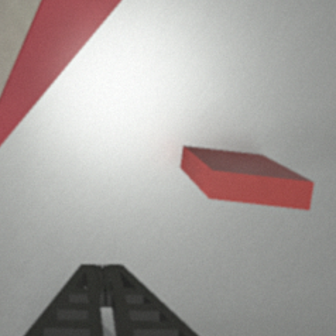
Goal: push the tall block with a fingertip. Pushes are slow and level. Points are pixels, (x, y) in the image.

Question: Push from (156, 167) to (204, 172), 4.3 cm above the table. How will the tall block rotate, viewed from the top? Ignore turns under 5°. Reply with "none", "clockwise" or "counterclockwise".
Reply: none
